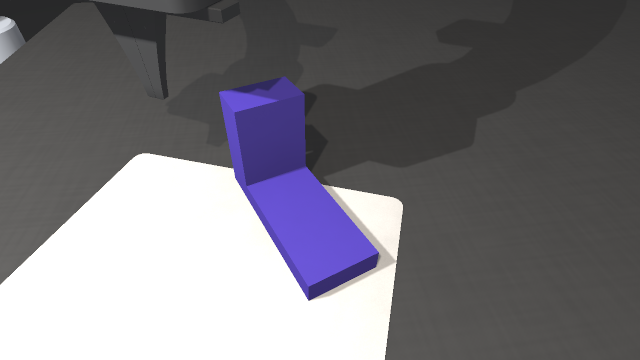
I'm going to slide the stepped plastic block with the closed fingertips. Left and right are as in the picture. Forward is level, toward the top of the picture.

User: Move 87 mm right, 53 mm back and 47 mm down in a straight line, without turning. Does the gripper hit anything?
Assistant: No
